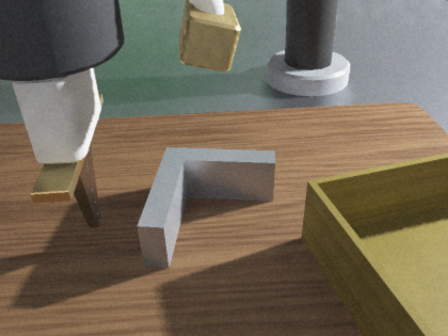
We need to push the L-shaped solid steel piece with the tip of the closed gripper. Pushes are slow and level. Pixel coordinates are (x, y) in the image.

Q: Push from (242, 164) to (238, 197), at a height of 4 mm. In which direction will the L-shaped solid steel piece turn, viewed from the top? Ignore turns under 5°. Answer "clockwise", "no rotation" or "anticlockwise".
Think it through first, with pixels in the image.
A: In the image, it goes mostly down.
The center of mass is at (195, 189). Projected to the push's height, it's at (196, 203).
The push's line passes right of the center of mass.
Pushing down, right of the center of mass, turns it clockwise.
Answer: clockwise
